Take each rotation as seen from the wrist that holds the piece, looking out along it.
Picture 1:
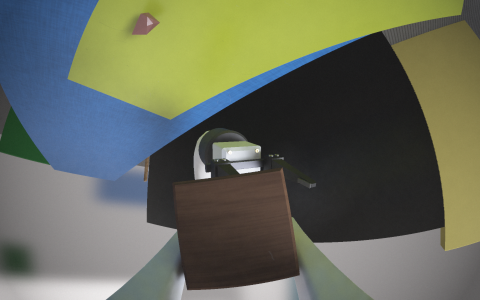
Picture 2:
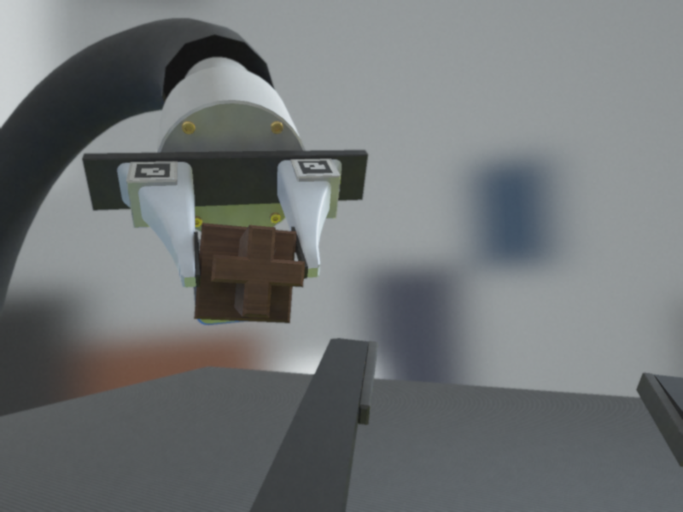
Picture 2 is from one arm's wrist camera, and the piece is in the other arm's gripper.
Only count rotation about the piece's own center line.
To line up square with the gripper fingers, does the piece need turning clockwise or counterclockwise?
Clockwise
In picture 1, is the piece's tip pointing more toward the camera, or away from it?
Away
